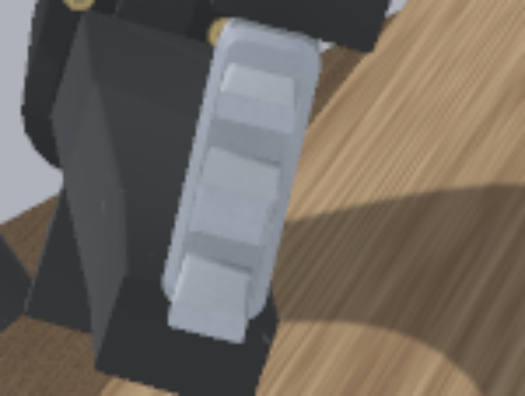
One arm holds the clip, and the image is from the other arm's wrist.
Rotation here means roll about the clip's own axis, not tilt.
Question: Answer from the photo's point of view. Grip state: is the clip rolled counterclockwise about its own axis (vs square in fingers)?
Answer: Yes
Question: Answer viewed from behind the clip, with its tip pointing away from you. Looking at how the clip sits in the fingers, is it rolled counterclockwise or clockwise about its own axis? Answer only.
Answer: Clockwise
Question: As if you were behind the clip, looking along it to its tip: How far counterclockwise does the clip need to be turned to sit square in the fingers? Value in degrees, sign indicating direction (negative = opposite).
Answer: 5
